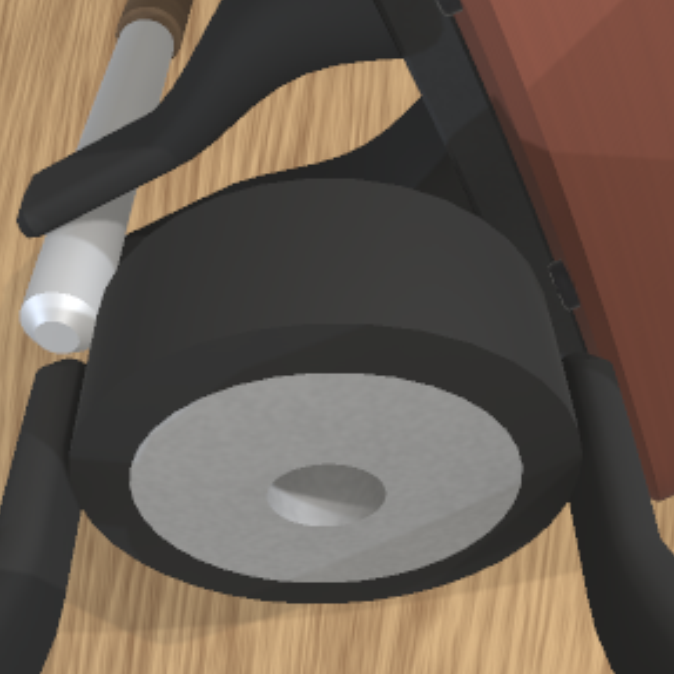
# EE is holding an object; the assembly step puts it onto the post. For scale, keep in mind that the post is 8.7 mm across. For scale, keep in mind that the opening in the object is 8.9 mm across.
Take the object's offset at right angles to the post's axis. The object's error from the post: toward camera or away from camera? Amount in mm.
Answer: Toward camera, 12 mm.
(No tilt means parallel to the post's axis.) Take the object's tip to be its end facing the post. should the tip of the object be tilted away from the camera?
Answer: yes
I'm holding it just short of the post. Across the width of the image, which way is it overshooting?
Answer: To the right.
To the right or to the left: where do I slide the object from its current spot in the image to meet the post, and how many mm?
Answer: To the left, 24 mm
